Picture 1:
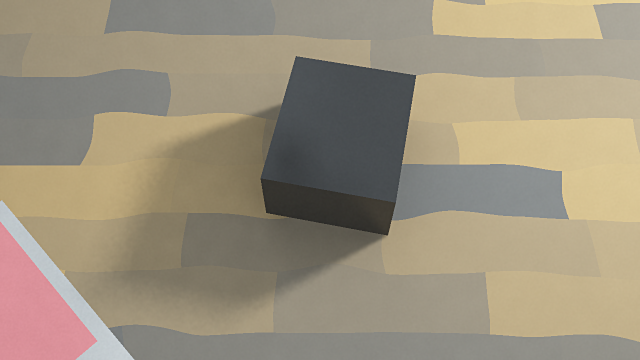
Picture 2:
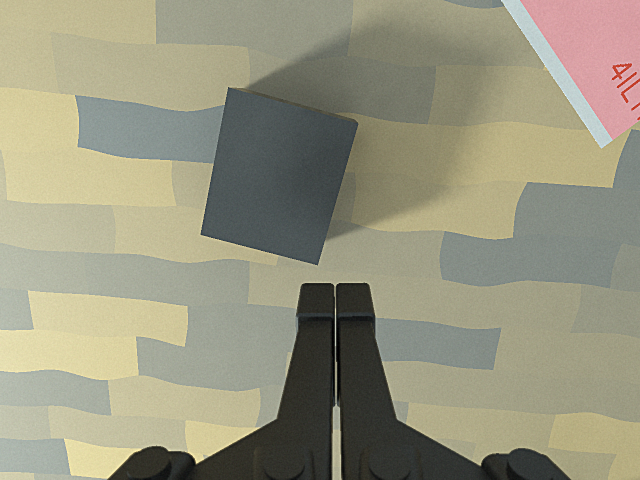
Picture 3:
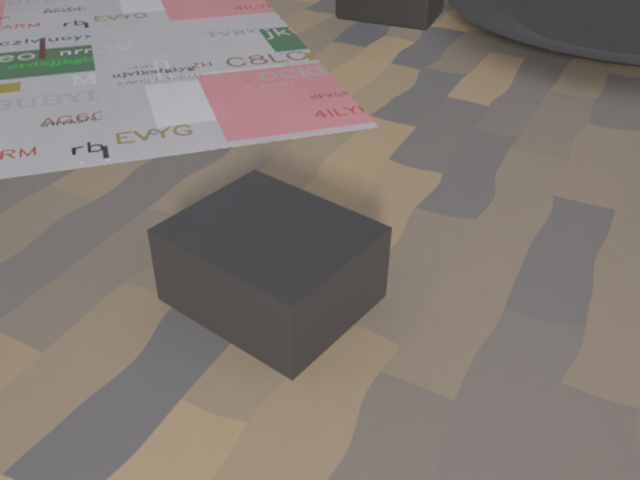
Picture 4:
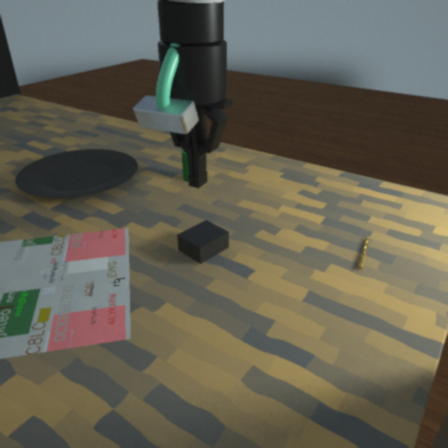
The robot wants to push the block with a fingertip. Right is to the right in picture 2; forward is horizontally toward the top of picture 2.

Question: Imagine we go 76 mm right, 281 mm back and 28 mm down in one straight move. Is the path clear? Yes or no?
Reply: Yes
